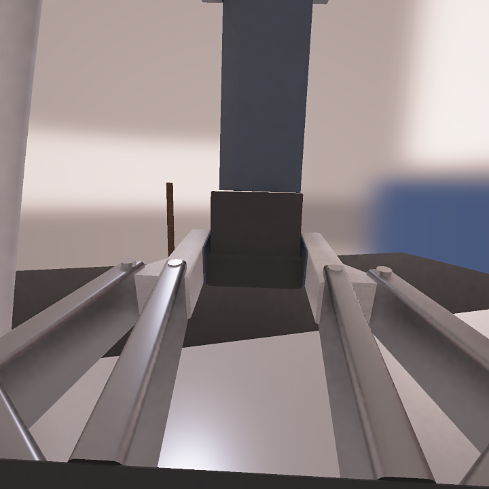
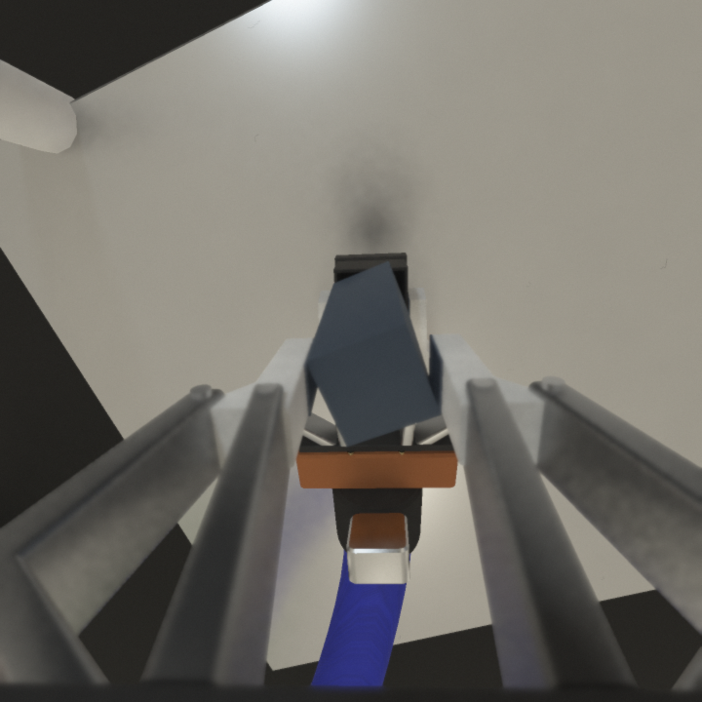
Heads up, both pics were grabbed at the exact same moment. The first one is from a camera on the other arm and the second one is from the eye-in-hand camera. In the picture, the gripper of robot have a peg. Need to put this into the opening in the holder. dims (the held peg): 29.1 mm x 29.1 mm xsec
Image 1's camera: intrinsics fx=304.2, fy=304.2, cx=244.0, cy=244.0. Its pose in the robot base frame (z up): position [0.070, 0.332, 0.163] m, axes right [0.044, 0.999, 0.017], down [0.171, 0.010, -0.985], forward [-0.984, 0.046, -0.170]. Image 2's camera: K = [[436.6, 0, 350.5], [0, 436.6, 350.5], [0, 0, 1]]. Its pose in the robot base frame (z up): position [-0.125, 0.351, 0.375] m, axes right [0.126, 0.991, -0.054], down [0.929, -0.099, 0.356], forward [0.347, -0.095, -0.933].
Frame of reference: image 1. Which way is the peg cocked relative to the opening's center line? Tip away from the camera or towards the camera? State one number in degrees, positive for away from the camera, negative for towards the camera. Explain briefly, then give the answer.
Tip at (257, 191)
50 mm back along its center line: (261, 74)
If it were straight, that would be at (260, 74)
The difference has a component of 0.1 px away from the camera
At about 0.88 px/mm, that's 0.1 / 0.88 = 0.1 mm
Its tail end leans asin(0.1 / 50) = 0° that way
Answer: 0
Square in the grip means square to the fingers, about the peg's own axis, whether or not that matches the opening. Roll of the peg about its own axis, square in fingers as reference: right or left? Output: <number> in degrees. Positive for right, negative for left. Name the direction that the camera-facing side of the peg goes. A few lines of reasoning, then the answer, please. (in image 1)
Across its tip, its midline runs from (226, 190) to (285, 192)
Square in the fingers, that would run from (225, 190) to (288, 192)
So it's rolled about 20° right
Answer: 20
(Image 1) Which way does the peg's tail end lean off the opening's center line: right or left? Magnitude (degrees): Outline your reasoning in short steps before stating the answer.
Tip at (257, 191)
50 mm back along its center line: (261, 74)
If it were straight, that would be at (260, 74)
The difference has a component of 1.1 px right
At about 2.31 px/mm, that's 1.1 / 2.31 = 0.5 mm
Its tail end leans asin(0.5 / 50) = 1° that way, so its tip points left
Answer: Right, 1 degree
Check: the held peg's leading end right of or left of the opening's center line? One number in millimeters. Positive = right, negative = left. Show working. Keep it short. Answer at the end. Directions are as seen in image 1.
Tip at (257, 191), opening at (256, 192)
Gap along the axis ≈ 0.3 mm
Pushed straight in, it lands at (257, 192)
Its miss has a component of 0.4 px right
Scale that way ≈ 2.19 px/mm
Offset = 0.4 / 2.19 = 0.2 mm
Answer: 0.2
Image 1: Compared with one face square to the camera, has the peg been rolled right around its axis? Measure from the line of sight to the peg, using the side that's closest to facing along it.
Yes
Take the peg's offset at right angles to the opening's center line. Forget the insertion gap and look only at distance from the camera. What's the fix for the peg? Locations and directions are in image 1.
Move it toward the camera.
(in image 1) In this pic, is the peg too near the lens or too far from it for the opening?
Too far
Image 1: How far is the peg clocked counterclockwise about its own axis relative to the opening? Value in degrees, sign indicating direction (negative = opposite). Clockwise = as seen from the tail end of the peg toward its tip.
20
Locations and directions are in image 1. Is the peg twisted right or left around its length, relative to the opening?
Right
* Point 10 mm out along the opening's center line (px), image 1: (257, 169)
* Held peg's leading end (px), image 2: (371, 299)
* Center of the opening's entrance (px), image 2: (371, 304)
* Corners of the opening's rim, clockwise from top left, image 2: (336, 272), (404, 270), (404, 335), (340, 336)
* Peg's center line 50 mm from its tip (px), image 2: (372, 330)
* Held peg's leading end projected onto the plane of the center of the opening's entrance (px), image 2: (371, 299)
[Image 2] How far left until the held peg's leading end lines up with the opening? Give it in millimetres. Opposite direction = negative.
0.1
